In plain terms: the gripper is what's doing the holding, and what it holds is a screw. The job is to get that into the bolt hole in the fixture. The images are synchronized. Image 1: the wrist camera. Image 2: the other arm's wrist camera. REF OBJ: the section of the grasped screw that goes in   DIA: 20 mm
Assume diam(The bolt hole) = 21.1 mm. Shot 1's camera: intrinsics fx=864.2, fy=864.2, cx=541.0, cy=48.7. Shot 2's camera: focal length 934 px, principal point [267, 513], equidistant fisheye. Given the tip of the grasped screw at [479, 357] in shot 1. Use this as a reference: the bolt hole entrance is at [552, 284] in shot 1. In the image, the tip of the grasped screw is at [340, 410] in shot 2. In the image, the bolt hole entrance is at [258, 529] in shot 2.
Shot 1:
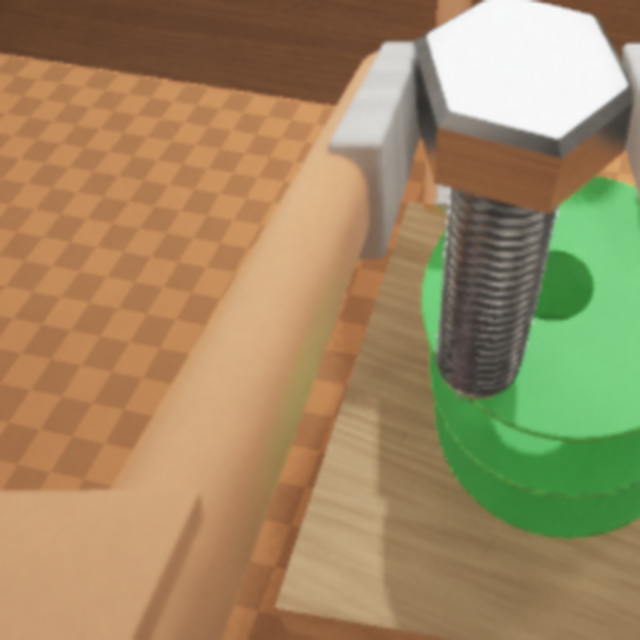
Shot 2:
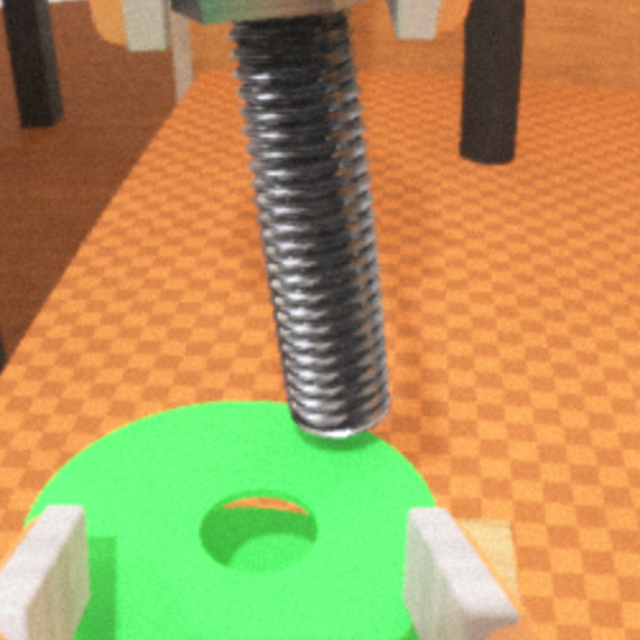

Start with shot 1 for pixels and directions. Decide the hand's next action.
Swing the screw's top 6 degrees left and 2 degrees to the far side, pivoting on its tip. Move the screw 17.3 mm right and 23.9 mm to the far side. Then guide it straight in.
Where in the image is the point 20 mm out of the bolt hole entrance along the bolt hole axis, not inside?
[555, 235]
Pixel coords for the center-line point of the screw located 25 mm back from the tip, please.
[488, 299]
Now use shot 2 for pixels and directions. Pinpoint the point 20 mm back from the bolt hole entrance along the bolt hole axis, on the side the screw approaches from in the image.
[253, 441]
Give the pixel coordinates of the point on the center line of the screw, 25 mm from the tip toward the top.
[326, 296]
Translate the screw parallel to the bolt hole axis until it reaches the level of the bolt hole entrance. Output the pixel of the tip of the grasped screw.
[339, 437]
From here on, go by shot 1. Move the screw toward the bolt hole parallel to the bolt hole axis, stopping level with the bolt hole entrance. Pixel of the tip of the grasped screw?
[480, 373]
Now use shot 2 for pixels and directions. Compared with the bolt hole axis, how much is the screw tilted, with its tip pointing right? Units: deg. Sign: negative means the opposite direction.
6
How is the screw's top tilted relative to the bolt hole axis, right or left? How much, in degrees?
left, 6 degrees
